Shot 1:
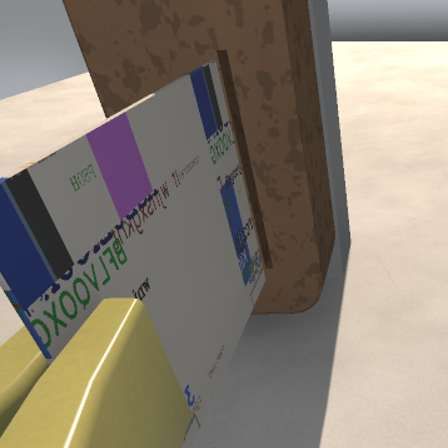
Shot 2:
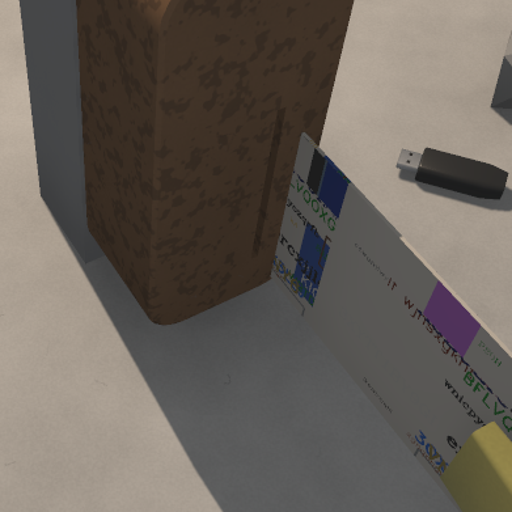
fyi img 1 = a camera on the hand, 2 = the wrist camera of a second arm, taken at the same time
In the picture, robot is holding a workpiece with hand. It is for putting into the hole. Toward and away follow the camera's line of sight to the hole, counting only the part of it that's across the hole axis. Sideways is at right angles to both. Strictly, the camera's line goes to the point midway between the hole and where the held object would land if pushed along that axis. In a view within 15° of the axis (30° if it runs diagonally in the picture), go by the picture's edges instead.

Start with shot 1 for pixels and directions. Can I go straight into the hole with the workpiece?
Yes. It's lined up and straight, so guide it straight in.
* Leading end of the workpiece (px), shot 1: [242, 184]
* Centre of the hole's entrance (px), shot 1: [248, 174]
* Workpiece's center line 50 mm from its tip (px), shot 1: [175, 278]
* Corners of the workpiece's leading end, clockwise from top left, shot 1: [213, 67], [217, 67], [265, 274], [261, 274]
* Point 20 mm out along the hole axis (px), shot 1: [228, 201]
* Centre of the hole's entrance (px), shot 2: [266, 190]
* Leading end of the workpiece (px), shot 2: [285, 210]
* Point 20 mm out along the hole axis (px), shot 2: [312, 243]
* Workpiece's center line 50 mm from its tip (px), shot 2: [412, 358]
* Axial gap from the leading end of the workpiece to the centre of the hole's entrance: 8.0 mm
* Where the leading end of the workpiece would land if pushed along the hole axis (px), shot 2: [267, 190]
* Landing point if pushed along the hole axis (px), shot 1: [250, 174]
